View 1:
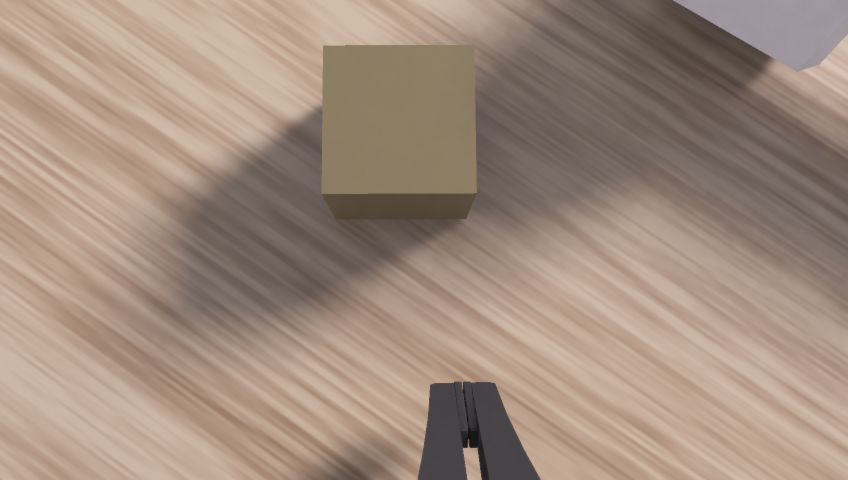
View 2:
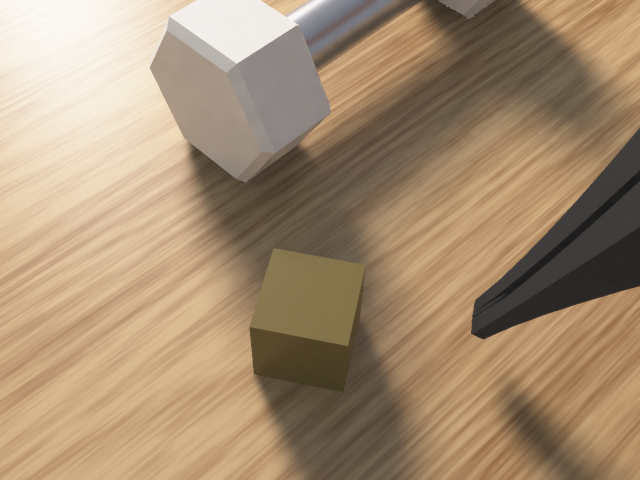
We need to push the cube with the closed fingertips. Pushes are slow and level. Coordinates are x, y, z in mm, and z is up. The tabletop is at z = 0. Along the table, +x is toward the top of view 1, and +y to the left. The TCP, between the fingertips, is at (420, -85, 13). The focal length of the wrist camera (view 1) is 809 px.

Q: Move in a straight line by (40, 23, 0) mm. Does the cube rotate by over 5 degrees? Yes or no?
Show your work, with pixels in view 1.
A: The push goes from (462, 389) to (346, 188).
In view 1, it goes mostly up.
The center of mass is at (399, 138).
The push's line passes left of the center of mass.
Pushing up, left of the center of mass, turns it clockwise.
Answer: Yes

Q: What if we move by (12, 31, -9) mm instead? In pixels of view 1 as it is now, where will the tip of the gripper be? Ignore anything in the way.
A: (309, 331)
